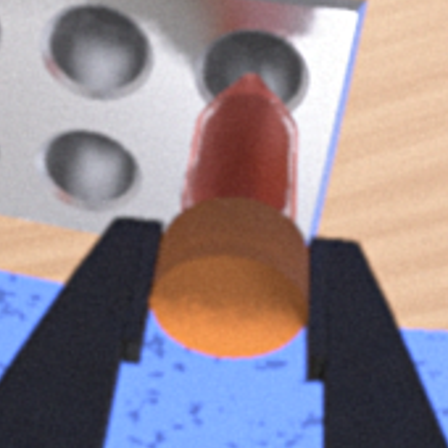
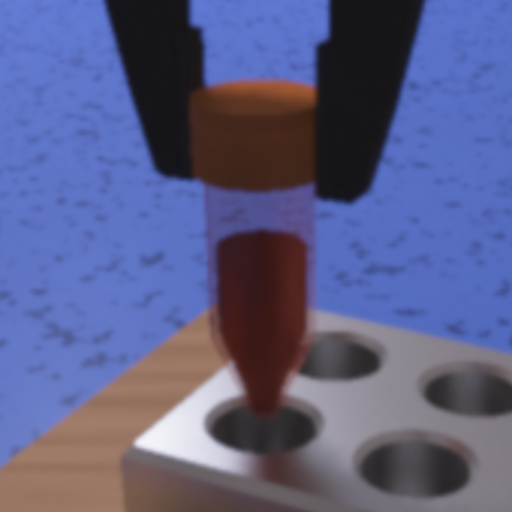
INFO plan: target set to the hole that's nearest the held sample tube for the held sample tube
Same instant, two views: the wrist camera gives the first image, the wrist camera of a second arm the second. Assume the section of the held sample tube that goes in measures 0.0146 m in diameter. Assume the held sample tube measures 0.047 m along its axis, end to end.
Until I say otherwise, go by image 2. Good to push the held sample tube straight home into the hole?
Yes. It's lined up and straight, so push it straight in.
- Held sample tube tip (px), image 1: [251, 83]
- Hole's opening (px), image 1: [252, 78]
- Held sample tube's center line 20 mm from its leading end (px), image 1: [243, 165]
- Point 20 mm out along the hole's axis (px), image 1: [243, 159]
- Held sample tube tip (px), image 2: [264, 414]
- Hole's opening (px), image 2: [263, 422]
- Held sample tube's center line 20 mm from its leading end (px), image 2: [261, 287]
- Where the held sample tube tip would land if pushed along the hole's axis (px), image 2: [264, 421]
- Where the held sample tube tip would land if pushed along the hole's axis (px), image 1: [252, 78]
